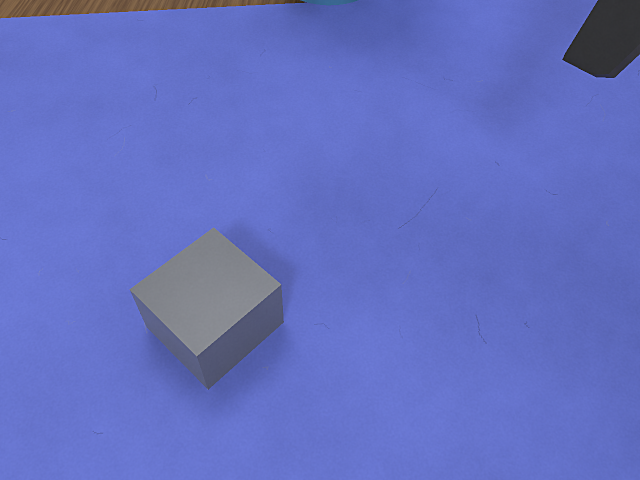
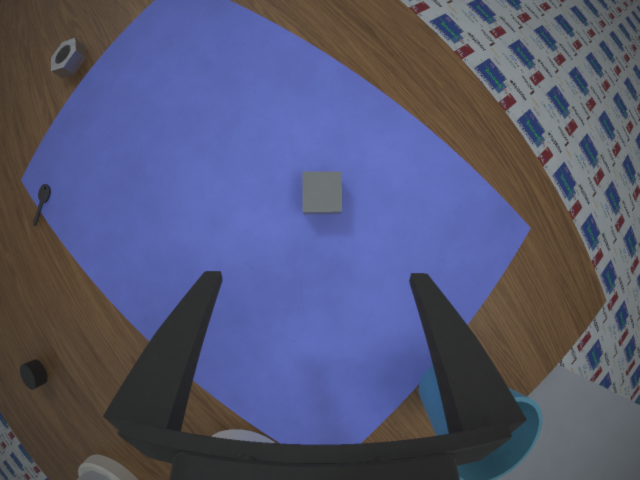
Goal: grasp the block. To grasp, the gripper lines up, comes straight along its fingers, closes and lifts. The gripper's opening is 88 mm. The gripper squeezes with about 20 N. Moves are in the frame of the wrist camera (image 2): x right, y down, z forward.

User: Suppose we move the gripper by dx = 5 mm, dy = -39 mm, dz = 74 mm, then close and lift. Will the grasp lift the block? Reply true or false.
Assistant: true

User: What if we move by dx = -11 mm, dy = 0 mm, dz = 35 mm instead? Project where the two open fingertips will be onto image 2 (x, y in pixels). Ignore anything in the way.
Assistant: (222, 267) and (373, 270)

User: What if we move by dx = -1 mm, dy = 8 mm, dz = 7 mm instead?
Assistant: (224, 290) and (403, 292)

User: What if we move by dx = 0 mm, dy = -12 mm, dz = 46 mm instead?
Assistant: (244, 247) and (388, 248)

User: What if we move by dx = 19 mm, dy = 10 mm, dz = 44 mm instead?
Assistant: (274, 284) and (417, 284)

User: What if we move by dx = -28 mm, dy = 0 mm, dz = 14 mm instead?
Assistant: (180, 270) and (347, 274)

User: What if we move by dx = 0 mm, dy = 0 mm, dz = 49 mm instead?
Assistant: (246, 266) and (387, 267)

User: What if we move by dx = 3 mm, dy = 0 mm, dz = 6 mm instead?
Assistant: (232, 273) and (413, 275)
